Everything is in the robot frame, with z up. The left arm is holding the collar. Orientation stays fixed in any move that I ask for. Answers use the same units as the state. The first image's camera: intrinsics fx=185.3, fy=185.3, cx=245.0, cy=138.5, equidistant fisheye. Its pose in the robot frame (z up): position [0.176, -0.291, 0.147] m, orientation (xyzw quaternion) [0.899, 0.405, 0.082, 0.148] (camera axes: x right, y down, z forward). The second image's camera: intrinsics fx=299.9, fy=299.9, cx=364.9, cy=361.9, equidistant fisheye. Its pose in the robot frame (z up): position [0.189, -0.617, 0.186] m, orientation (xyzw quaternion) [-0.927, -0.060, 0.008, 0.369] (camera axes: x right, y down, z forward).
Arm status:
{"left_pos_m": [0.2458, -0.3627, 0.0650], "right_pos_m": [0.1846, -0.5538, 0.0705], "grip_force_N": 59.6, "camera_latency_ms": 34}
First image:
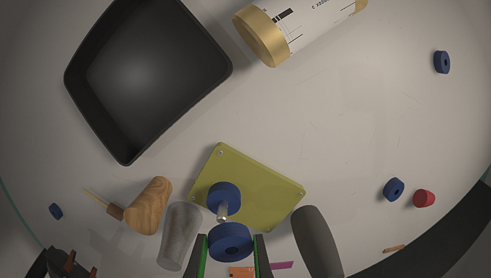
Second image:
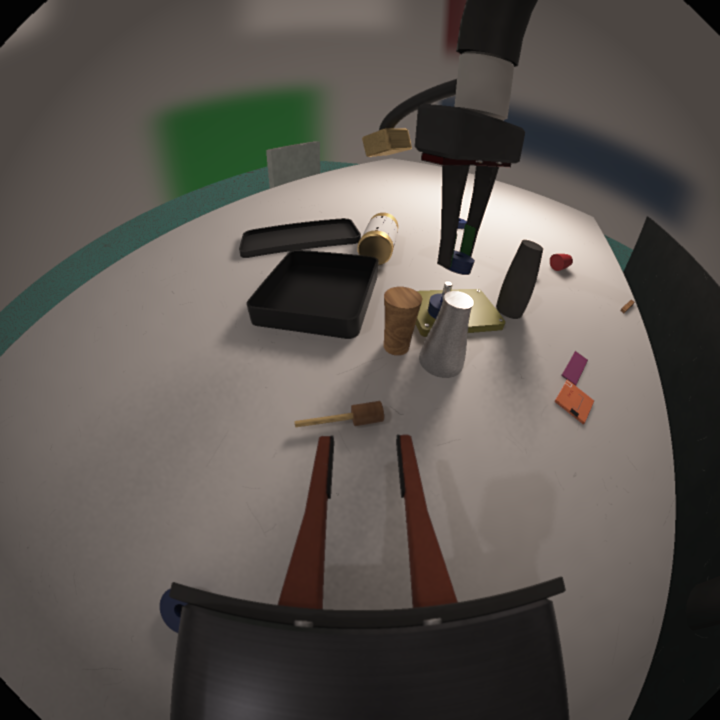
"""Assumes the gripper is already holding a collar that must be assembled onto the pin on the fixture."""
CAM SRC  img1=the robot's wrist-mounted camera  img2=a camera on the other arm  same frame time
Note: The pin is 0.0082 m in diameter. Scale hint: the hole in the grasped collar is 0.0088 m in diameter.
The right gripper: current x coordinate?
0.1846
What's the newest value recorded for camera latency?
34 ms
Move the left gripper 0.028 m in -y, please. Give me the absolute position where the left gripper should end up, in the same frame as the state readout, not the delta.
[0.2458, -0.3907, 0.0650]
